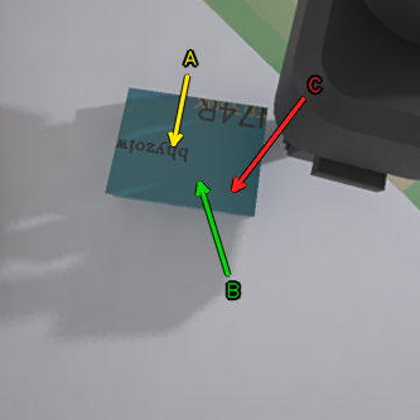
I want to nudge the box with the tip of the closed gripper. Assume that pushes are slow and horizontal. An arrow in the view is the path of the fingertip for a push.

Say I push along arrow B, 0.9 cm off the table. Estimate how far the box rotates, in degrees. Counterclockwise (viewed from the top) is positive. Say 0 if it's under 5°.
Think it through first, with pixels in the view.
The push goes from (227, 274) to (199, 183).
In the view, it goes mostly up.
The center of mass is at (190, 153).
The push's line passes through the center of mass.
Pushing up, through the center of mass, slides it with almost no turn.
Answer: 0
